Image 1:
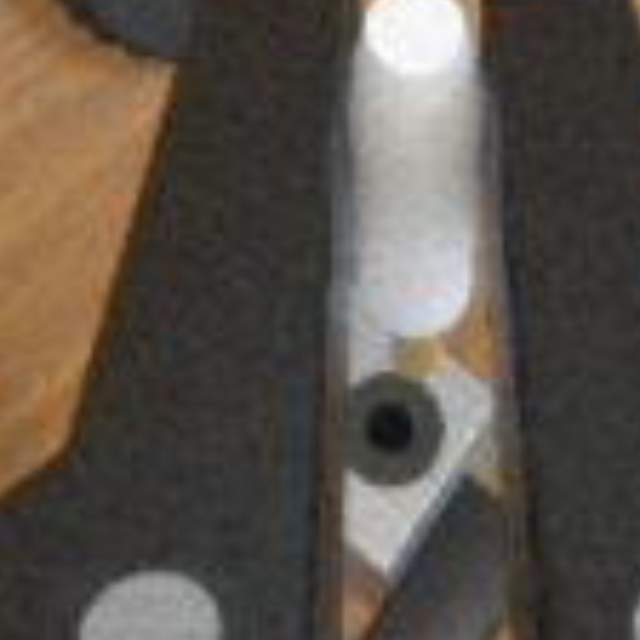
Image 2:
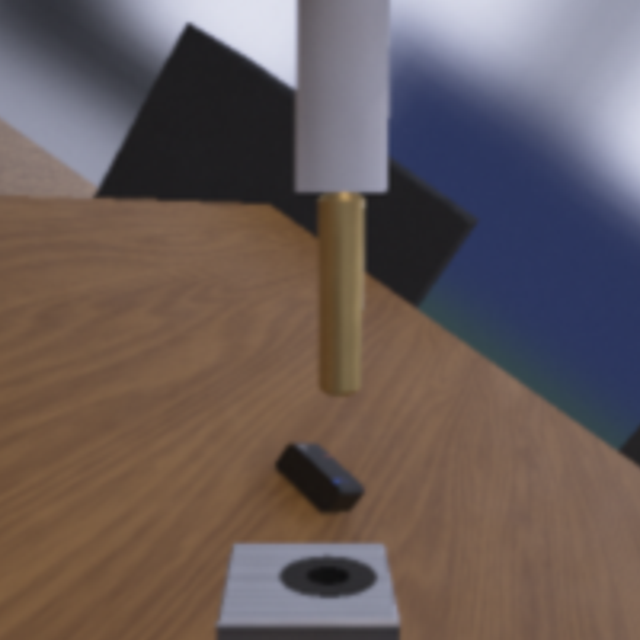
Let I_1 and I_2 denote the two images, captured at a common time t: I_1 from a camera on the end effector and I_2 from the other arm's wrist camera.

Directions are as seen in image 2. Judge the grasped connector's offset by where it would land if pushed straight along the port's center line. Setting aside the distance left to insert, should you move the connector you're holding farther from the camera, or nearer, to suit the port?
Nearer
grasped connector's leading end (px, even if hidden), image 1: [414, 355]
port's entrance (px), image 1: [389, 428]
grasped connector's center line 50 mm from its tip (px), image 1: [415, 90]
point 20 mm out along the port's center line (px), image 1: [384, 365]
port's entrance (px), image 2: [328, 576]
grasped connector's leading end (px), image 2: [339, 393]
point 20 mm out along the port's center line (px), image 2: [329, 373]
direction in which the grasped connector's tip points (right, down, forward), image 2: [0.00, 0.95, 0.31]
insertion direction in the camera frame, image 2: [0.00, 0.94, 0.33]
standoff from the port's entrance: 17.6 mm
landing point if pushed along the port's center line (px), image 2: [337, 565]
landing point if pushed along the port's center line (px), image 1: [416, 411]
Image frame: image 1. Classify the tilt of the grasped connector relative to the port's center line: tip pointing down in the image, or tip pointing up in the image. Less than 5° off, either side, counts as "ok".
ok
